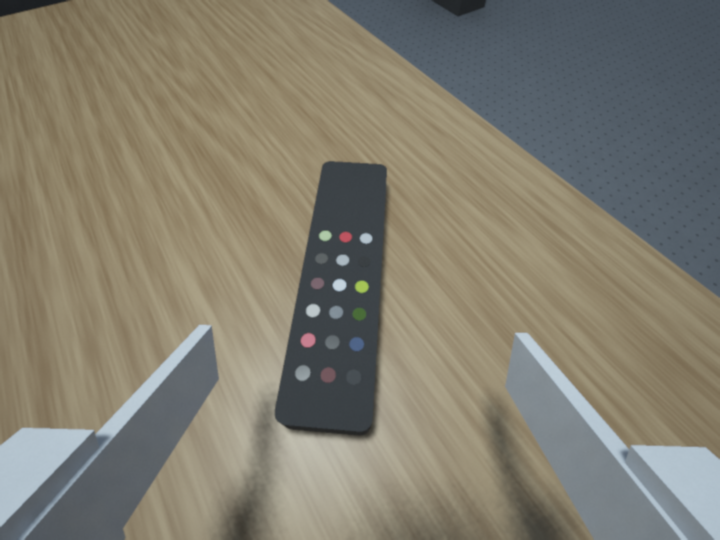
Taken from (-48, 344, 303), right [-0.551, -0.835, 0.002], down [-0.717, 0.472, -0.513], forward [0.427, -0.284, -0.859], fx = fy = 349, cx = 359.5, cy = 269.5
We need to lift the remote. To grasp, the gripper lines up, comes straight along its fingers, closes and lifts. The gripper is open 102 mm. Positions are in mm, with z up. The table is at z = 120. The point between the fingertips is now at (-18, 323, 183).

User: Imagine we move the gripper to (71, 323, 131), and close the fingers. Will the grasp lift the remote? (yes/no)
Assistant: no

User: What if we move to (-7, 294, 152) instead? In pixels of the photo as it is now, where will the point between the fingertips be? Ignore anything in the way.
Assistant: (400, 323)

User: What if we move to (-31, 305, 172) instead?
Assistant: (422, 368)

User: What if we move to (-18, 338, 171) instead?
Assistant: (328, 389)

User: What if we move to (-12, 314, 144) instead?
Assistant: (372, 360)
